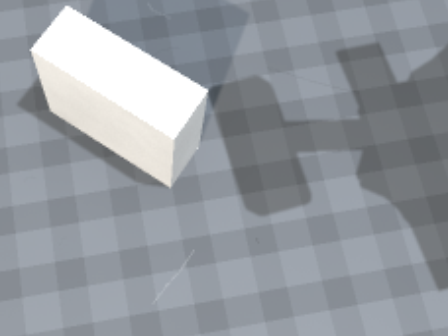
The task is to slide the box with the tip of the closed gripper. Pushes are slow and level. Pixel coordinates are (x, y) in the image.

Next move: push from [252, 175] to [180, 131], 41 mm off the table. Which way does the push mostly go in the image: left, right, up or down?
left

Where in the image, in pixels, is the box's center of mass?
[121, 101]

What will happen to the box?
It slides along with almost no turn.
